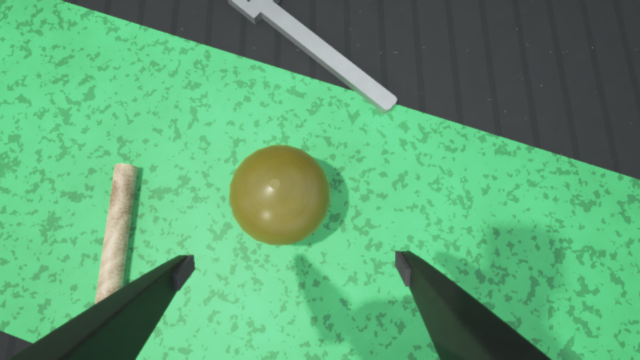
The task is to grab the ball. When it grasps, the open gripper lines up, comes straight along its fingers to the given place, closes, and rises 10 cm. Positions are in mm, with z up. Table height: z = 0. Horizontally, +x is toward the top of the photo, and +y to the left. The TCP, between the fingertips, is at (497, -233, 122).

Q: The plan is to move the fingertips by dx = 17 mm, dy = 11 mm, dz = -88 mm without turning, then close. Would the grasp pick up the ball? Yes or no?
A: No

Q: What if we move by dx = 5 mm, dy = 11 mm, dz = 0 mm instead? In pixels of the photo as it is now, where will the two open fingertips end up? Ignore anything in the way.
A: (171, 250) and (369, 246)

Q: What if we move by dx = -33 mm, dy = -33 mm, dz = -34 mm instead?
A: (276, 327) and (446, 324)

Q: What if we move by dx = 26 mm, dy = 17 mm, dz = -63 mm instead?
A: (205, 220) and (344, 217)

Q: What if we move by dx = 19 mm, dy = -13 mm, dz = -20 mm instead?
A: (236, 224) and (409, 221)

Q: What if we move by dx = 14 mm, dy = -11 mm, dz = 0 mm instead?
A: (221, 230) and (416, 227)

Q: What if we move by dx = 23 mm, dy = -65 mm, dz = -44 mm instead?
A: (335, 221) and (487, 218)

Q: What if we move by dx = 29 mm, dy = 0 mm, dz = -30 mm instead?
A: (218, 207) and (380, 204)
